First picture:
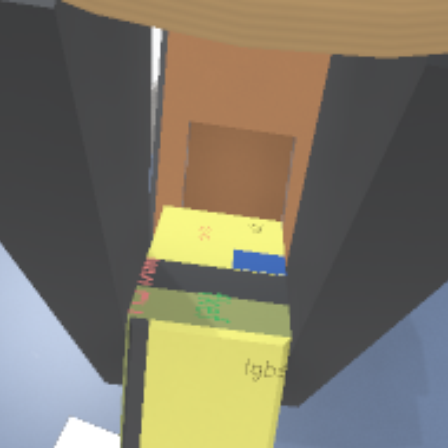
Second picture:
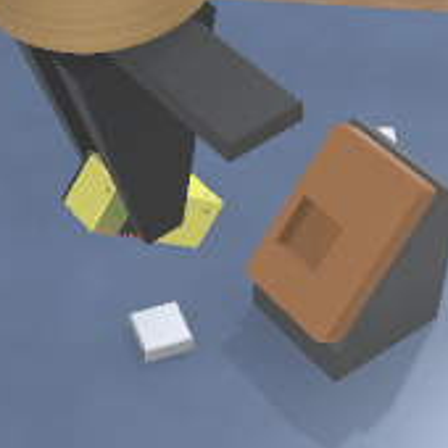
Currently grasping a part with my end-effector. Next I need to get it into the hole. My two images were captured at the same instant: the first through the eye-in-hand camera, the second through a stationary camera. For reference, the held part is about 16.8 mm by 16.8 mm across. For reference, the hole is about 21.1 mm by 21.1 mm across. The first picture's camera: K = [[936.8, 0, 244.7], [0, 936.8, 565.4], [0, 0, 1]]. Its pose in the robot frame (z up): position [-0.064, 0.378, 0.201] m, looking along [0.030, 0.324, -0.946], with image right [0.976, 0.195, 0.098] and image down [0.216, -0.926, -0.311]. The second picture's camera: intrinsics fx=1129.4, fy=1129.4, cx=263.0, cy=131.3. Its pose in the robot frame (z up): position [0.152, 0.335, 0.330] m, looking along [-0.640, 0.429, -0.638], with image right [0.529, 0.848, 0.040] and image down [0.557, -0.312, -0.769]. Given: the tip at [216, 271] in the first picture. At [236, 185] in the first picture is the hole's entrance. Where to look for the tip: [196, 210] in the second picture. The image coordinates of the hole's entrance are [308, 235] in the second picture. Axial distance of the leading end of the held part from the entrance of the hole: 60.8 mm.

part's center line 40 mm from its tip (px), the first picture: [203, 378]
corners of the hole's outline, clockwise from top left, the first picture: [189, 121], [296, 136], [280, 245], [179, 231]
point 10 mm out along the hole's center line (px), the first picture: [235, 197]
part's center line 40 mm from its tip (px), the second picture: [106, 194]
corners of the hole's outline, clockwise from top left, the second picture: [304, 194], [343, 228], [312, 277], [274, 242]
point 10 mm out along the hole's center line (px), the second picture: [292, 232]
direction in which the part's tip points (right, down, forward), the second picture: [0.60, 0.17, 0.78]
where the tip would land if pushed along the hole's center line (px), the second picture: [305, 230]
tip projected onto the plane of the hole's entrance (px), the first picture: [227, 180]

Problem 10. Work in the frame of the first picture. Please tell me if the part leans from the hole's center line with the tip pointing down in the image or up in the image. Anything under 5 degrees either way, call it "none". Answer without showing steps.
none

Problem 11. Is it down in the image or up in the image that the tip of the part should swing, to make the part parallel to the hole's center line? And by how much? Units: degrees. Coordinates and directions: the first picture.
0 degrees

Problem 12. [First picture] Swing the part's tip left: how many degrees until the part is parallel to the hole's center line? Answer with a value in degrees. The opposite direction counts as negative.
0

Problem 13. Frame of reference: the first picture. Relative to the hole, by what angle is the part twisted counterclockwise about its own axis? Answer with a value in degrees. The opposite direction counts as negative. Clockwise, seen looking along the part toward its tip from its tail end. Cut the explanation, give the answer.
0

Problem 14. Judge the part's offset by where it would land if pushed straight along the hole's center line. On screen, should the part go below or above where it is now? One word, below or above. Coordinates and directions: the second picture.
below

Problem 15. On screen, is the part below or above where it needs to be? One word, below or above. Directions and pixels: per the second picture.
above
